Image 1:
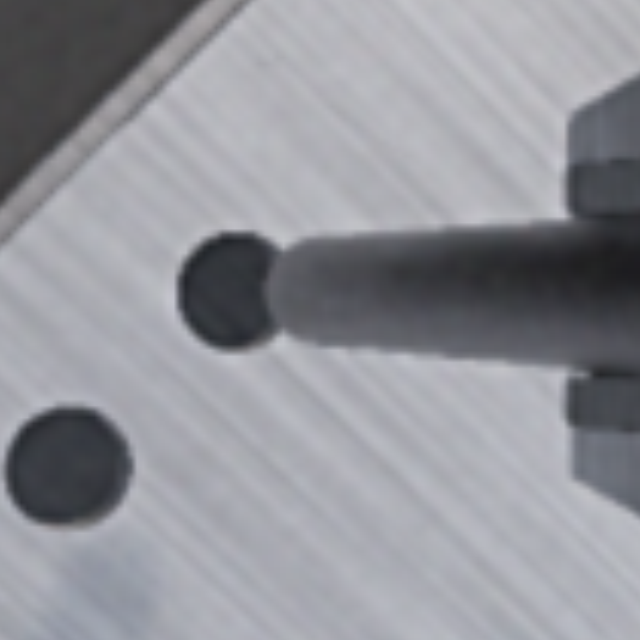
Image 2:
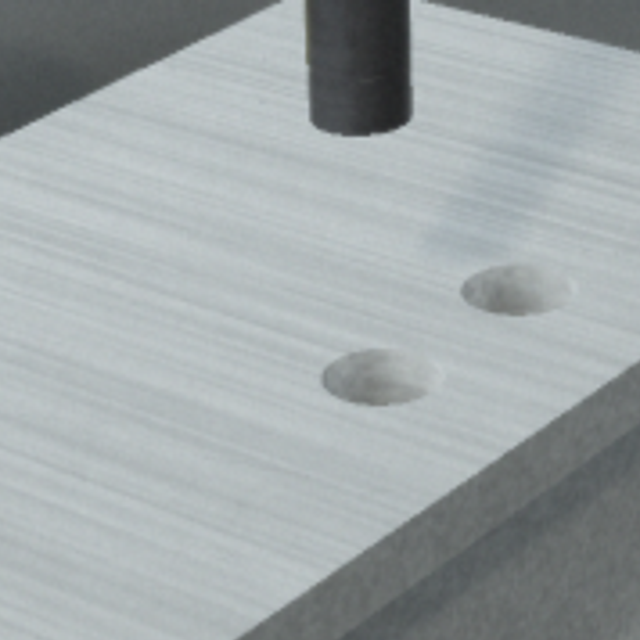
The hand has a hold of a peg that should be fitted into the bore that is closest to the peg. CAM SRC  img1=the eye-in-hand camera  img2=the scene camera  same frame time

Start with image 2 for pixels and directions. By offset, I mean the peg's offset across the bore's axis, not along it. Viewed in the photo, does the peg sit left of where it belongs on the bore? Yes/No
Yes
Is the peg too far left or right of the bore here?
left
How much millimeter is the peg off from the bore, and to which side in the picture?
0.8 mm to the left
